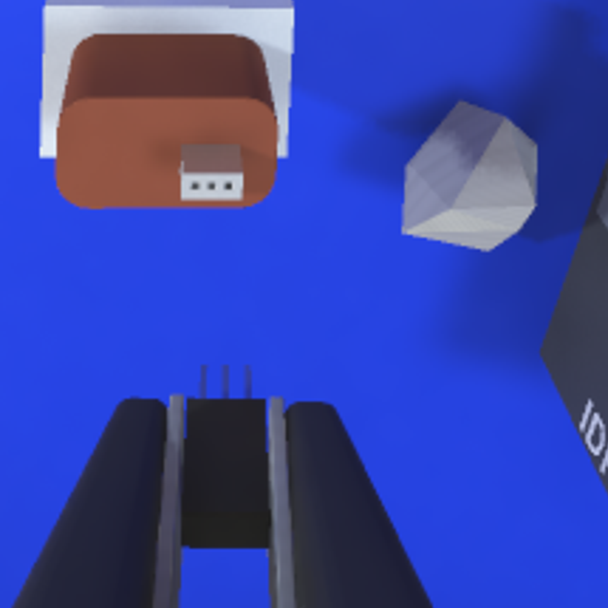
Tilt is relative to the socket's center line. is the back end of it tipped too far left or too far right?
left

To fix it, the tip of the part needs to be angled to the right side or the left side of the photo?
It needs to be angled to the left side.

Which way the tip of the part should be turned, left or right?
It should be turned to the left.

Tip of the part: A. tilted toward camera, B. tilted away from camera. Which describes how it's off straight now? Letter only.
B

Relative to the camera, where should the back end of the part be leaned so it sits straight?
Away from the camera

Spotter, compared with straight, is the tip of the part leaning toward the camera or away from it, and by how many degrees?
Away from the camera, 4°
